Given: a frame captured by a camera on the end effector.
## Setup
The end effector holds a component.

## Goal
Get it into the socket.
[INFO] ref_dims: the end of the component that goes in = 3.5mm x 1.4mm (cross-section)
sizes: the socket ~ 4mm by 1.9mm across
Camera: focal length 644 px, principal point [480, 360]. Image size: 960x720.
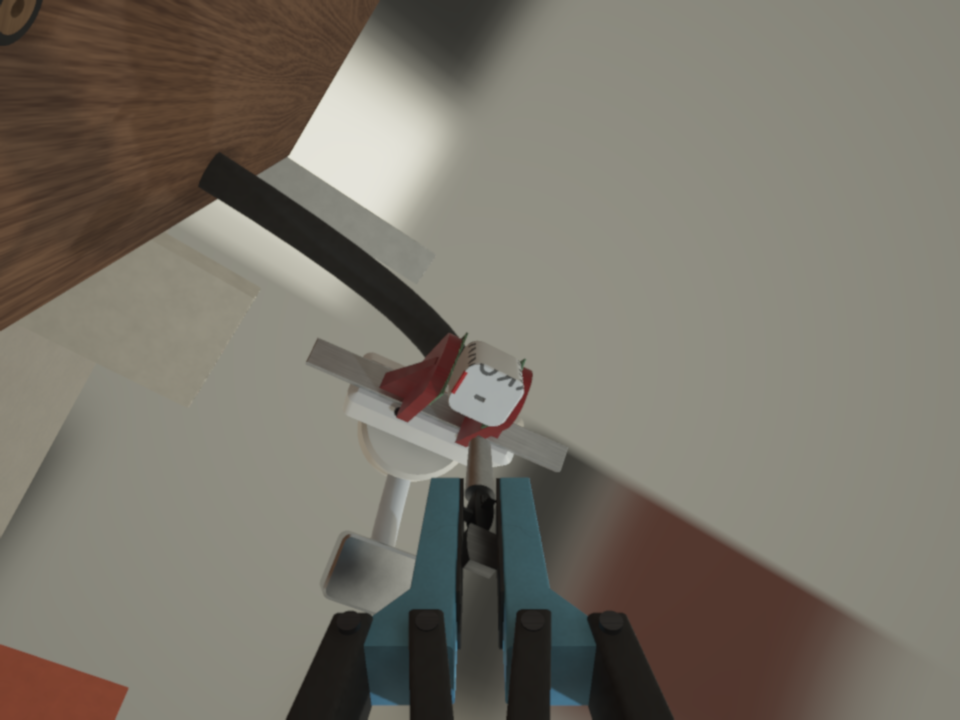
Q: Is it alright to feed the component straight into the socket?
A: Yes. It's lined up and straight, so push it straight in.
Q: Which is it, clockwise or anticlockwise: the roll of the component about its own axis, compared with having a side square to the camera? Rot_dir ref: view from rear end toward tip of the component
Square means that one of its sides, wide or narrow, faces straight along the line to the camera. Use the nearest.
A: clockwise
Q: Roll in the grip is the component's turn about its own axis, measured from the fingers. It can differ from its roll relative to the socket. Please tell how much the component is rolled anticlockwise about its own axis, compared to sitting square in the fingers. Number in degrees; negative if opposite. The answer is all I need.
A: -29
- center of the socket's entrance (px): [479, 398]
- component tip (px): [479, 436]
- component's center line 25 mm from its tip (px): [479, 491]
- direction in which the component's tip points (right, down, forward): [0.00, -0.49, 0.87]
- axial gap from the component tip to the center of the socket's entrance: 22 mm
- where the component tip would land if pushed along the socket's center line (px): [479, 398]
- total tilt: 0°
